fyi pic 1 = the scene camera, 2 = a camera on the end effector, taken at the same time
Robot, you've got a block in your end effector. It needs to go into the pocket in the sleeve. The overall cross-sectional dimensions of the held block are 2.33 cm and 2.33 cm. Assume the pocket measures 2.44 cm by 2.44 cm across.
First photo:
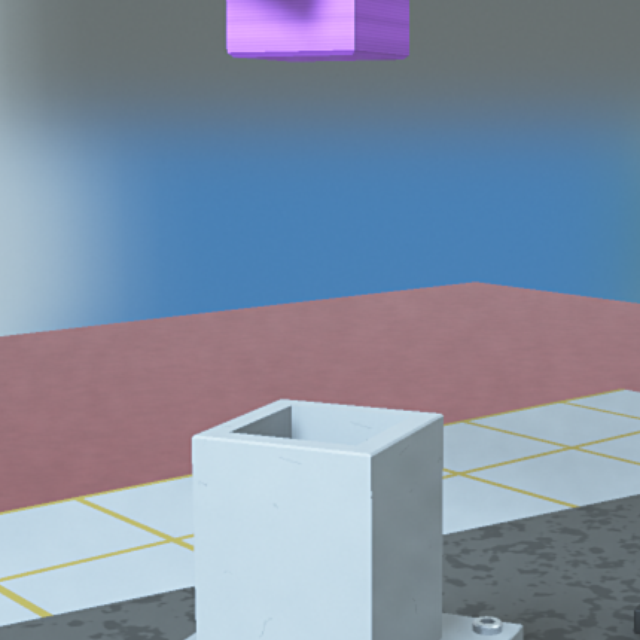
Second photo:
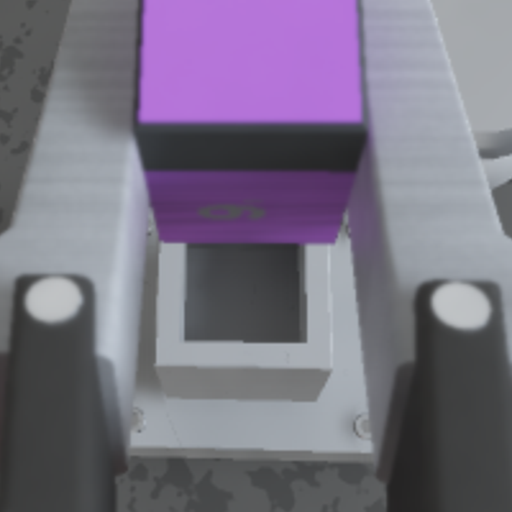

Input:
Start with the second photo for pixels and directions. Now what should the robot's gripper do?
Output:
It's lined up and straight, so slide it straight in.
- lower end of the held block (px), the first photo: (320, 58)
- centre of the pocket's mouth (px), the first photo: (321, 424)
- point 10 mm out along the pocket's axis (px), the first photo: (321, 369)
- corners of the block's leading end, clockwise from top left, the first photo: (233, 57), (352, 54), (403, 59), (292, 61)
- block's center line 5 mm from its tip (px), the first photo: (320, 28)
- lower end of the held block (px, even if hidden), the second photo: (246, 163)
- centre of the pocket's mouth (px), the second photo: (243, 279)
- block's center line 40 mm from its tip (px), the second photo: (249, 27)
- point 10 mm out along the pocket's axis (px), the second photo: (243, 266)
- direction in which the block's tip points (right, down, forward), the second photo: [0.08, 0.38, 0.92]
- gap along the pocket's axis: 63.9 mm
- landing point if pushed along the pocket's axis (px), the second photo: (242, 278)
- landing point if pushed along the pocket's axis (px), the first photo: (323, 424)
